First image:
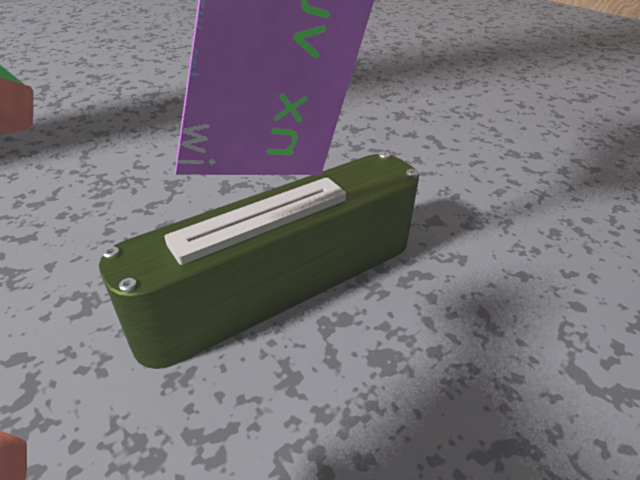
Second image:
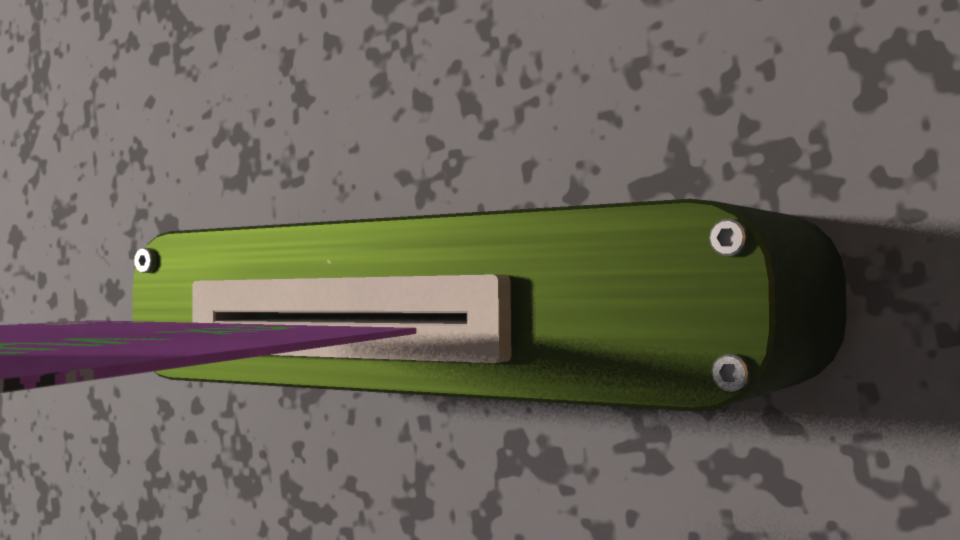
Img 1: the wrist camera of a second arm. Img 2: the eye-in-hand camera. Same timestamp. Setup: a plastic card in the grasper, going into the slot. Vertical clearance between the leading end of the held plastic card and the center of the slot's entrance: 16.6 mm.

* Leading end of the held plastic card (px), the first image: [255, 174]
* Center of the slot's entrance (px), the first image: [261, 212]
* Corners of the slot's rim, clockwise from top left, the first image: [188, 237], [321, 188], [324, 190], [190, 240]
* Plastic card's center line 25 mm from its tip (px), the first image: [272, 99]
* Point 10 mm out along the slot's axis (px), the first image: [259, 189]
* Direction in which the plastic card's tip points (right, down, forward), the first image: [-0.27, 0.84, 0.47]
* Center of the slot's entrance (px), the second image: [328, 317]
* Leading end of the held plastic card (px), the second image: [247, 326]
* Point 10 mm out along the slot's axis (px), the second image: [285, 319]
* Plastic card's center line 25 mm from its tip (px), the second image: [151, 334]
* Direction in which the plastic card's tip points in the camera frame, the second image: [0.26, 0.02, 0.96]
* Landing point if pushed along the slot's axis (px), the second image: [322, 322]
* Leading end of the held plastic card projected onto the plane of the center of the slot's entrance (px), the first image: [259, 215]
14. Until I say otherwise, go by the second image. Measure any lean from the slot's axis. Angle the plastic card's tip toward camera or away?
toward
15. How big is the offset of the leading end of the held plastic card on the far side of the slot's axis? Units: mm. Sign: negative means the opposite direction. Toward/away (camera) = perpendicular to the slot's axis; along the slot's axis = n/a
1.4
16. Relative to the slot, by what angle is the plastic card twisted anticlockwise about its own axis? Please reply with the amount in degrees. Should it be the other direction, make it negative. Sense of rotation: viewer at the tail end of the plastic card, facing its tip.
-1
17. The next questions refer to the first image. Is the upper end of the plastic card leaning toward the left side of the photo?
No
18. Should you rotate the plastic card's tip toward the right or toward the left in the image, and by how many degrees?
Toward the right, 16°
